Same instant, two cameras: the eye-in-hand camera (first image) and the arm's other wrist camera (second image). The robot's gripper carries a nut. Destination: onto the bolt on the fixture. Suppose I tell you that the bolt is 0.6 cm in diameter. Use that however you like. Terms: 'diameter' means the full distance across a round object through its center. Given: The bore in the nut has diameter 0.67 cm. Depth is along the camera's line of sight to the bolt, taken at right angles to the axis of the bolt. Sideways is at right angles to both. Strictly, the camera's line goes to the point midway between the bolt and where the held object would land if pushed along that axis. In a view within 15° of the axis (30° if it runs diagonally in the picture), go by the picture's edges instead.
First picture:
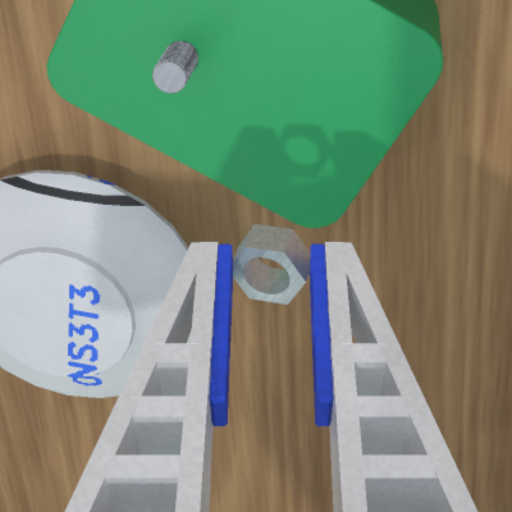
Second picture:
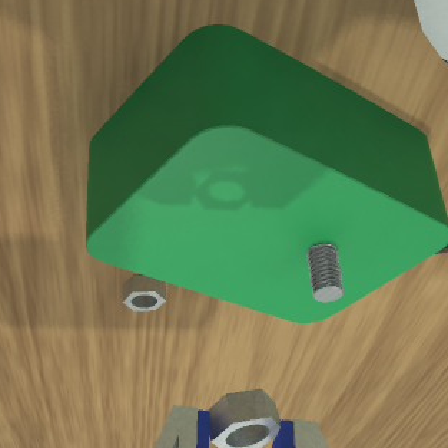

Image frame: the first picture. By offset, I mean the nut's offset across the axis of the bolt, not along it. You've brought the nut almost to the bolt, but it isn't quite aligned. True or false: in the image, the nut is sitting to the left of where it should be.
False

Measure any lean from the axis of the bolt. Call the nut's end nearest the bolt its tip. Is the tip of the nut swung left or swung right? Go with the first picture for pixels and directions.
It's swung right.

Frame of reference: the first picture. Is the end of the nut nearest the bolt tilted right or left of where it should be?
right

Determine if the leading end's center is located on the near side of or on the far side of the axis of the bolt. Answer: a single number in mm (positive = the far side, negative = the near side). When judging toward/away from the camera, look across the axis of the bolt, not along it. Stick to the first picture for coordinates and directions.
5.5

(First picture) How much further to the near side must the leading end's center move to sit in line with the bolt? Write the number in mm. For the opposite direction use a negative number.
5.5

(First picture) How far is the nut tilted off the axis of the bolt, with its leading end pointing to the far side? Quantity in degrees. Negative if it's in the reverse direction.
-11

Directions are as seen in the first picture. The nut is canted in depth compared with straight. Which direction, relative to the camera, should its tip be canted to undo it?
Away from the camera

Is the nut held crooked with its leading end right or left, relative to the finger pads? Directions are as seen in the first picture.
right
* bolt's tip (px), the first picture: (169, 77)
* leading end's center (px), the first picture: (276, 251)
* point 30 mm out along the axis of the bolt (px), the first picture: (117, 165)
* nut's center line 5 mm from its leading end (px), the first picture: (266, 275)
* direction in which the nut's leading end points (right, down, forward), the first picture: [0.27, -0.55, 0.79]
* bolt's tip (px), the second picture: (328, 294)
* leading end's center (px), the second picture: (239, 406)
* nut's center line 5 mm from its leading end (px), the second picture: (247, 435)
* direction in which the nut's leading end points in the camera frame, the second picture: [-0.24, -0.79, 0.57]
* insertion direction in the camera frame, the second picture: [-0.08, -0.87, 0.48]
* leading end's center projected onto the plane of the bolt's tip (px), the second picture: (227, 251)
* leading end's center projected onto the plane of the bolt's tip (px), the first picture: (296, 158)

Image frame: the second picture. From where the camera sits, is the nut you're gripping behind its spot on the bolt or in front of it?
In front

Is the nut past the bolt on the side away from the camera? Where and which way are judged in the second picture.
No
